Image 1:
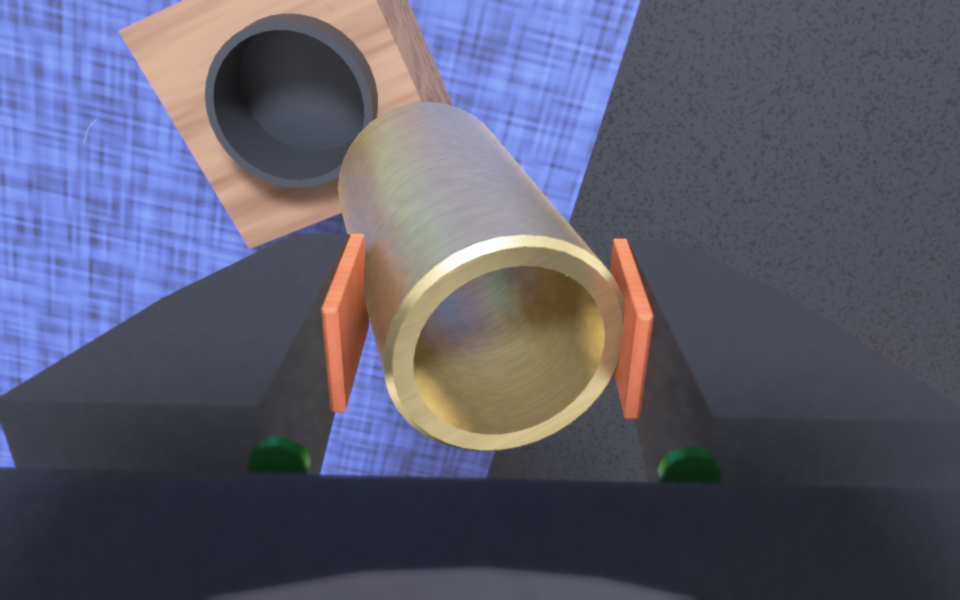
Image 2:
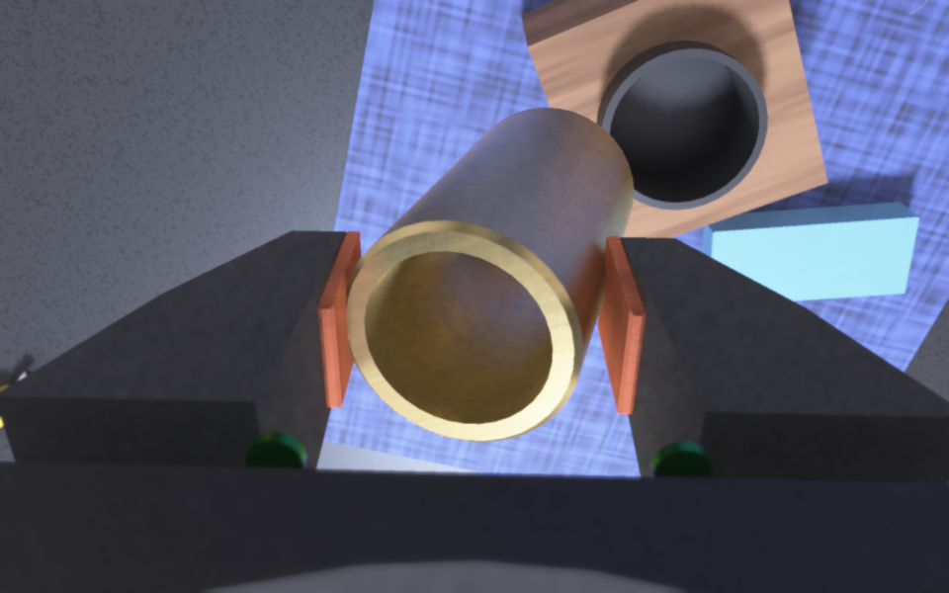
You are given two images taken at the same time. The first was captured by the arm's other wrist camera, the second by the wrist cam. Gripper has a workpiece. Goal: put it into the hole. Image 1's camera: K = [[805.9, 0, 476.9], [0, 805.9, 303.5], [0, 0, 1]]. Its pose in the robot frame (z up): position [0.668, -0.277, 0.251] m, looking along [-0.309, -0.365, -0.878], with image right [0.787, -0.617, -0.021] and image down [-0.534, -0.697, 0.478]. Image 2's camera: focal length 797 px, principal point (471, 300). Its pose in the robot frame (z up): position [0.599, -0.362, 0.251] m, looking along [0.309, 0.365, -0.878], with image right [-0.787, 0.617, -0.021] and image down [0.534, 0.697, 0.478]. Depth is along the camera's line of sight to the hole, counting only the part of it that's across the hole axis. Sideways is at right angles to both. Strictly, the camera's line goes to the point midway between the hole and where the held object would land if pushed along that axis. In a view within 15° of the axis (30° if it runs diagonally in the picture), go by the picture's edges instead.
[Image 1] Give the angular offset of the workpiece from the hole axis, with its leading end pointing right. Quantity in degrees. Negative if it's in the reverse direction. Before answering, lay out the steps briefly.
Leading end at (424, 187)
50 mm back along its center line: (491, 317)
If it were straight, that would be at (396, 315)
The difference has a component of 83.7 px right
At about 7.11 px/mm, that's 83.7 / 7.11 = 11.8 mm
Its tail end leans asin(11.8 / 50) = 14° that way, so its leading end points left
=> -14
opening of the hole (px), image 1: (289, 108)
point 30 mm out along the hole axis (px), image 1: (256, 146)
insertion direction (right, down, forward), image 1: [0.02, -0.48, 0.88]
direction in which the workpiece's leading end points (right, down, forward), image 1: [-0.24, -0.48, 0.84]
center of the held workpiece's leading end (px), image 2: (547, 192)
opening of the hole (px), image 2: (683, 133)
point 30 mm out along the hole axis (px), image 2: (713, 174)
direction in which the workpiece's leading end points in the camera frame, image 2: [0.28, -0.44, 0.85]
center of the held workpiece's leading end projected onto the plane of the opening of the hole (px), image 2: (535, 122)
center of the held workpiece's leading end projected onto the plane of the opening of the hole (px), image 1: (439, 118)
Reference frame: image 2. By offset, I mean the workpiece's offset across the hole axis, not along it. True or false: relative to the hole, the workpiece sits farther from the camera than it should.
False
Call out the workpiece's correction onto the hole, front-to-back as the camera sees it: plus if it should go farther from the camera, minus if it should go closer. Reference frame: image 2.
+19.2 mm
